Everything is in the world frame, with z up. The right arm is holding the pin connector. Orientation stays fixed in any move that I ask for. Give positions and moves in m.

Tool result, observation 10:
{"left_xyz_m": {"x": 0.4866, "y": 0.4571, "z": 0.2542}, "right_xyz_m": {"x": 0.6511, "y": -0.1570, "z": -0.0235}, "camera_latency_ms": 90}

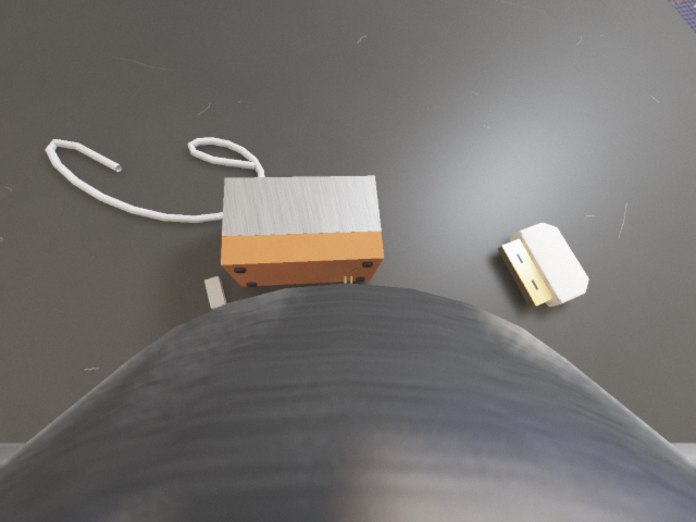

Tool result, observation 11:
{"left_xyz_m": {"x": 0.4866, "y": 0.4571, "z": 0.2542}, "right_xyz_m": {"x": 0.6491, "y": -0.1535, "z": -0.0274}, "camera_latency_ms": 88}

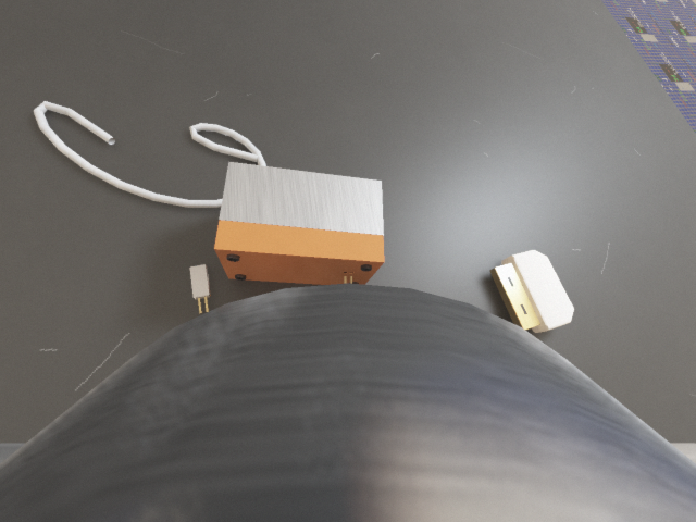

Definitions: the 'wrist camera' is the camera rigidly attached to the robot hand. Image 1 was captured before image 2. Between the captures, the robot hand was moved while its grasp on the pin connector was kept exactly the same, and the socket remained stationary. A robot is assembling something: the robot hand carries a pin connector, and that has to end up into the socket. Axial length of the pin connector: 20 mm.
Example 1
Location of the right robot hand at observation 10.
{"x": 0.6511, "y": -0.1570, "z": -0.0235}

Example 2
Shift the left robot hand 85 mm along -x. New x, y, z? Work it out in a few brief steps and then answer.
Now at {"x": 0.4866, "y": 0.4571, "z": 0.2542}
Move by {"x": -0.0850, "y": 0.0000, "z": 0.0000}
x: 0.4866 - 0.0850 = 0.4016
y: 0.4571 + 0.0000 = 0.4571
z: 0.2542 + 0.0000 = 0.2542
Final answer: {"x": 0.4016, "y": 0.4571, "z": 0.2542}
